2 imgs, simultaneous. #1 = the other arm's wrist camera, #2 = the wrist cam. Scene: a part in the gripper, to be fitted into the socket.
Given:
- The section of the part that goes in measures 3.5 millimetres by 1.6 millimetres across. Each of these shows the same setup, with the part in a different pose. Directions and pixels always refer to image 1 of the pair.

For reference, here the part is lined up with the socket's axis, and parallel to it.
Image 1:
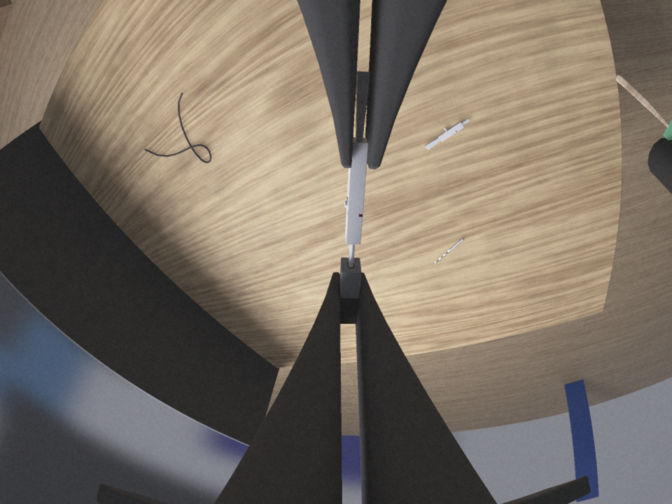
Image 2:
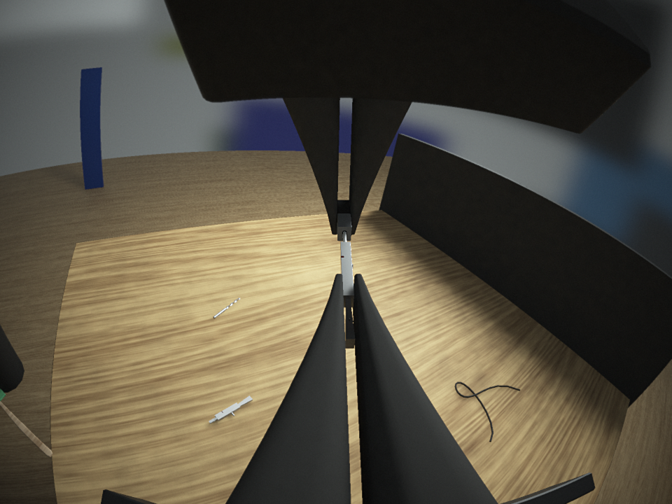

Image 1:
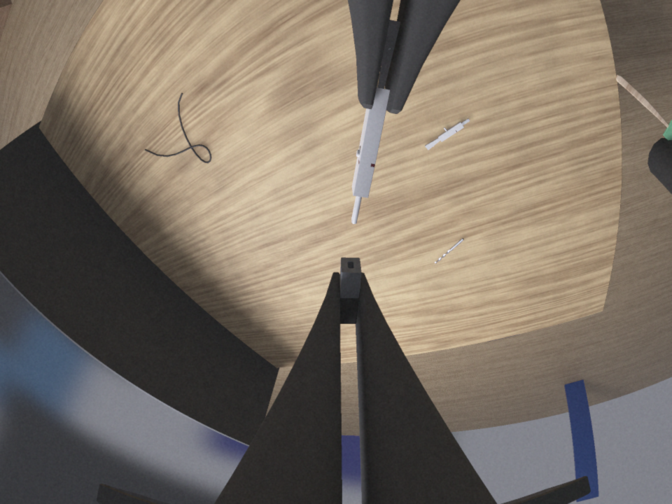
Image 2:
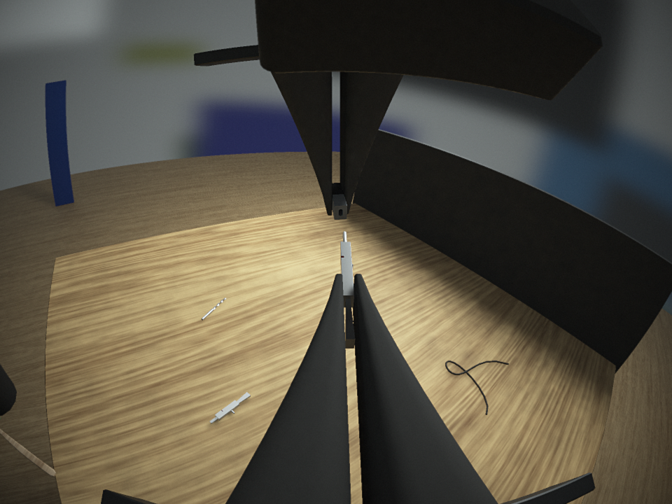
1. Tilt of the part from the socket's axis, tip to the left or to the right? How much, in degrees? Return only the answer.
6.6° left
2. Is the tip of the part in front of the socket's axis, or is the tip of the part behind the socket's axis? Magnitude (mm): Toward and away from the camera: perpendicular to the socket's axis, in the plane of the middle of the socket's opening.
2.1 mm behind
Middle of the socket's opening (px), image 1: (350, 264)
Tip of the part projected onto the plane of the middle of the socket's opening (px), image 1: (351, 261)

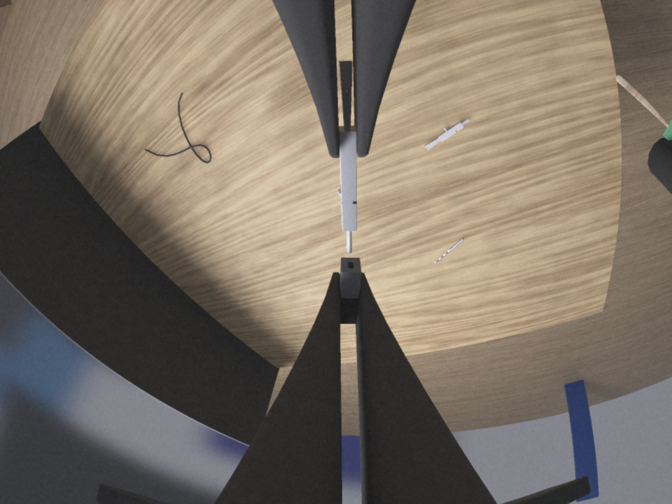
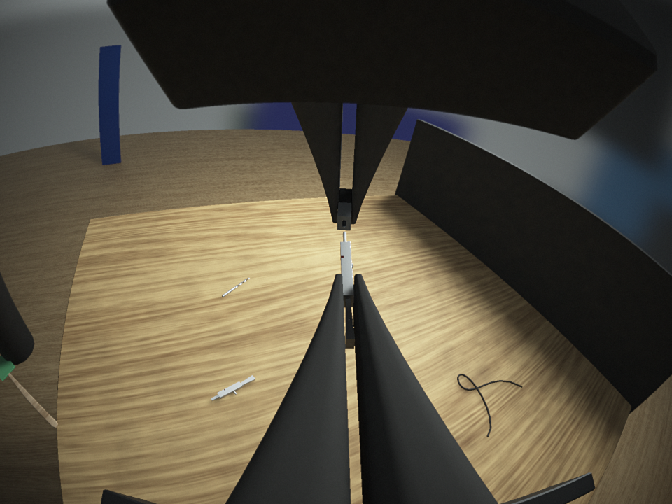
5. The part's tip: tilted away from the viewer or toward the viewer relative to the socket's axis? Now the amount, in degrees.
3.8° away
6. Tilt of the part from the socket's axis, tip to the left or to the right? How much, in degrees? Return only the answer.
3.6° right
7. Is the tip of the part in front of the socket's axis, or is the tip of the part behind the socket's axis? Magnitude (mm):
4.0 mm behind
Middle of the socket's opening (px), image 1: (350, 264)
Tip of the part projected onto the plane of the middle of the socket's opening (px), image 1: (349, 257)
